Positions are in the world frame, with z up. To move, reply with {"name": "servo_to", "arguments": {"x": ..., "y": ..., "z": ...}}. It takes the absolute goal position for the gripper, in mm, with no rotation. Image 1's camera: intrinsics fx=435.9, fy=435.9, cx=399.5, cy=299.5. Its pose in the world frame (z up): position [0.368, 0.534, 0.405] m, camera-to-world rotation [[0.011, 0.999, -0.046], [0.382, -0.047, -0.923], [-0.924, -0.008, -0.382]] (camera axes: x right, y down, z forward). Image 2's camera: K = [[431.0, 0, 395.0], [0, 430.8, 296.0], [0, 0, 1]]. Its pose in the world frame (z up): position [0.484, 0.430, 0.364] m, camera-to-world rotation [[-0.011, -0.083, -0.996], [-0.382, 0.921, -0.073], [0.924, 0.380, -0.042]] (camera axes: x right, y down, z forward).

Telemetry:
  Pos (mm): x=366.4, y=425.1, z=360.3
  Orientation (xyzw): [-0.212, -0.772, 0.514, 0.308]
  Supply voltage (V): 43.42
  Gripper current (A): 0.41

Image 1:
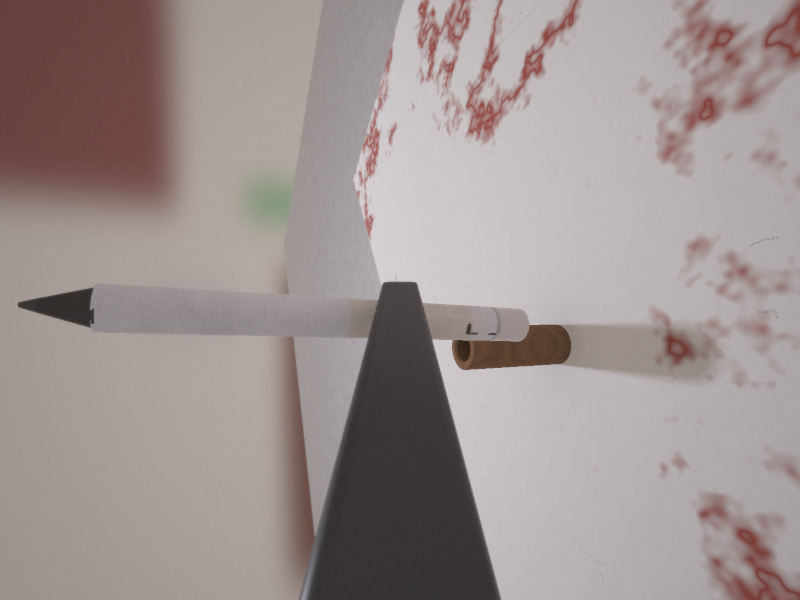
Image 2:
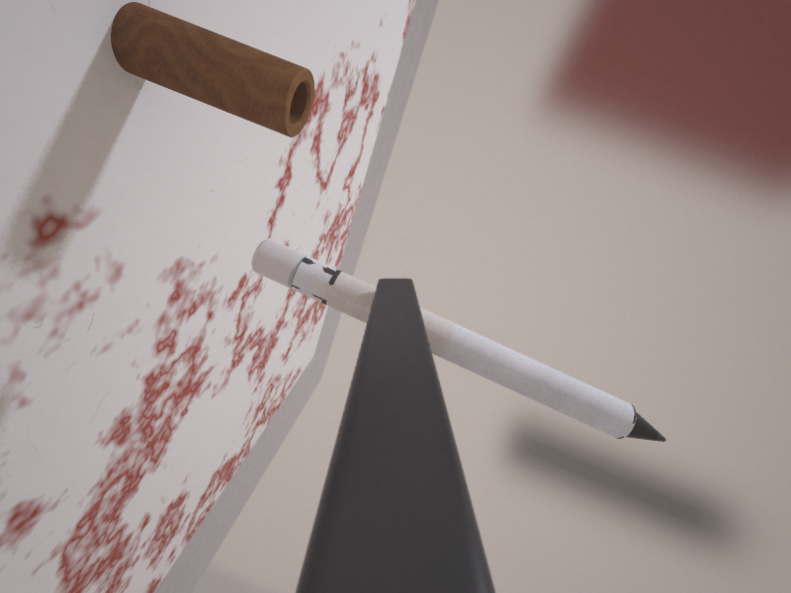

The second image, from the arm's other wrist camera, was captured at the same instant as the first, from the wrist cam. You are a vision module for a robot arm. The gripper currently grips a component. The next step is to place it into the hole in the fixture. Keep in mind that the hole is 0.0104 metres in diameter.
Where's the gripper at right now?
x=366.4, y=425.1, z=360.3
